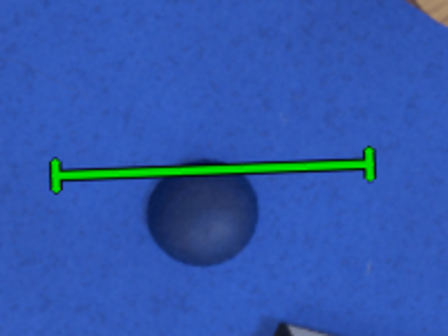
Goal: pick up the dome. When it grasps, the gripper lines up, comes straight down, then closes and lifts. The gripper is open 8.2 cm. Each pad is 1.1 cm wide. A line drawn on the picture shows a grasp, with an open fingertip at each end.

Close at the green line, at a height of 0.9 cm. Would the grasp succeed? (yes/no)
no
